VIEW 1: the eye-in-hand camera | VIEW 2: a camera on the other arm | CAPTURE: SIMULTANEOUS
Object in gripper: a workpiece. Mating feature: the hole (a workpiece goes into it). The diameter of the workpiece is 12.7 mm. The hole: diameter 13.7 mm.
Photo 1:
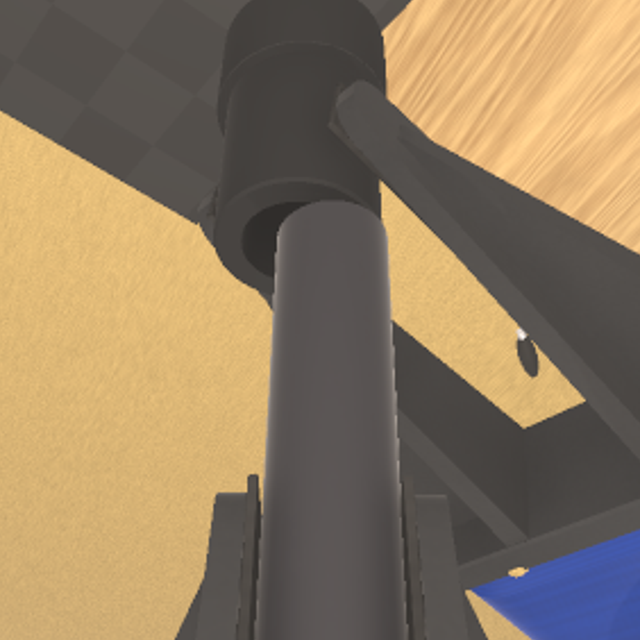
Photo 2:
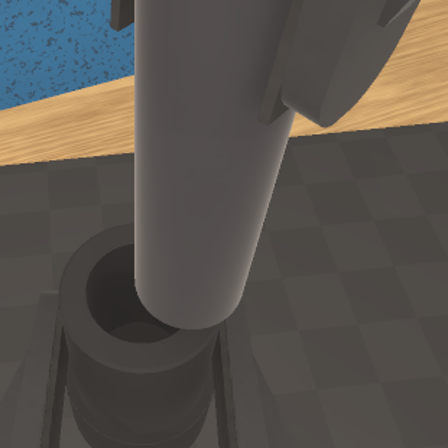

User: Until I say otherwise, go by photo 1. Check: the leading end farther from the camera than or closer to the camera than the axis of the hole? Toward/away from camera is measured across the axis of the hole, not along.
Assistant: Closer

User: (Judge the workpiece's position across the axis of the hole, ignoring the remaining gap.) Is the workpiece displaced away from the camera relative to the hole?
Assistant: No

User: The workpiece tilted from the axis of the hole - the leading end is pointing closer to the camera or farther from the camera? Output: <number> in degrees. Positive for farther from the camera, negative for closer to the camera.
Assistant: 0.0

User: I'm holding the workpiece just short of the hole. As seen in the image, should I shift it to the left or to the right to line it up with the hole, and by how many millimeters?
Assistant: To the left, 4.1 mm

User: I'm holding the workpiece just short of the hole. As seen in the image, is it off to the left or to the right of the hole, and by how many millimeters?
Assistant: To the right, 4.1 mm
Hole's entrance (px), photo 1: (297, 243)
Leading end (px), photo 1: (332, 241)
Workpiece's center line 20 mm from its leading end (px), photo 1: (331, 379)
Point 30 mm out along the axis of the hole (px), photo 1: (289, 452)
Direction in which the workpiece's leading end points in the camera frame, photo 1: [0.06, -0.75, 0.66]
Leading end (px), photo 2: (188, 279)
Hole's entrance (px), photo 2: (140, 290)
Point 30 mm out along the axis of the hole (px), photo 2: (143, 127)
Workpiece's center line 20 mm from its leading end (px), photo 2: (203, 175)
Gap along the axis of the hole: 3.5 mm
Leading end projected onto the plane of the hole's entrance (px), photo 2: (186, 292)
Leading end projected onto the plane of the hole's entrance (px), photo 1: (332, 221)
